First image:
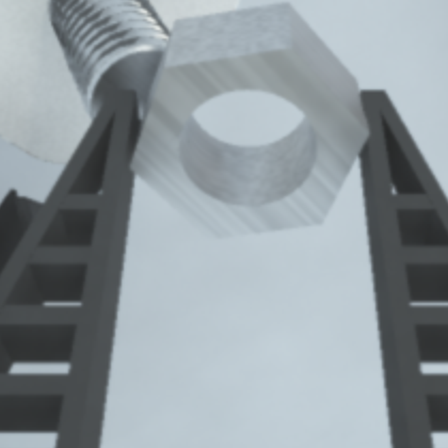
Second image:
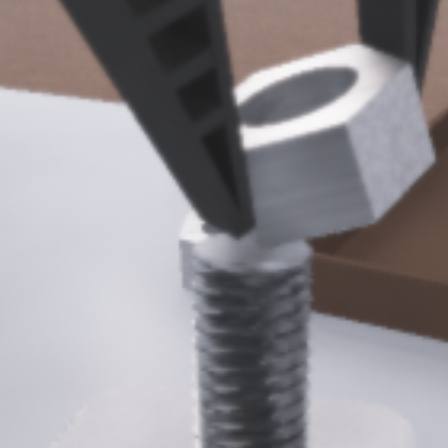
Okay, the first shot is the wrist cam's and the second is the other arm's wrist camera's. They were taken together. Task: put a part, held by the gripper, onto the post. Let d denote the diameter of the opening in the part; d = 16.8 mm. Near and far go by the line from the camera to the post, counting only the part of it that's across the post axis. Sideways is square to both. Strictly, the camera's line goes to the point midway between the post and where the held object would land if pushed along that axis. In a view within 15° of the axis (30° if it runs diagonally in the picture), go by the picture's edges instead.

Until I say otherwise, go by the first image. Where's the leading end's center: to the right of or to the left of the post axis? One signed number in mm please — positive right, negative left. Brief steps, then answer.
Leading end at (248, 95), post at (143, 96)
Gap along the axis ≈ 5.5 mm
Pushed straight on, it lands at (234, 75)
Its miss has a component of 87.8 px right
Scale that way ≈ 7.19 px/mm
Offset = 87.8 / 7.19 = 12.2 mm
Final answer: +12.2
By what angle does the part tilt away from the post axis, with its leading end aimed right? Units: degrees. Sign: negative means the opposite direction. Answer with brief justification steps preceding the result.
Leading end at (248, 95)
10 mm back along its center line: (248, 134)
If it were straight, that would be at (278, 135)
The difference has a component of 25.5 px left
At about 7.94 px/mm, that's 25.5 / 7.94 = 3.2 mm
Its tail end leans asin(3.2 / 10) = 19° that way, so its leading end points right
Final answer: +19
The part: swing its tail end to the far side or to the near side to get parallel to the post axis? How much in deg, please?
14 degrees to the far side
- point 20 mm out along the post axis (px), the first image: (190, 185)
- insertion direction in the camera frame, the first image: [-0.39, -0.50, 0.77]
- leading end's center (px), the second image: (327, 189)
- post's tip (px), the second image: (252, 246)
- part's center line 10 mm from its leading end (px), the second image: (304, 121)
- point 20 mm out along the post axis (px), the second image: (252, 84)
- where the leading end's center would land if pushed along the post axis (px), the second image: (325, 229)
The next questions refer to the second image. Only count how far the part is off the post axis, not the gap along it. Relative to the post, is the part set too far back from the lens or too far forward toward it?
Too far back from the lens, 9.1 mm.
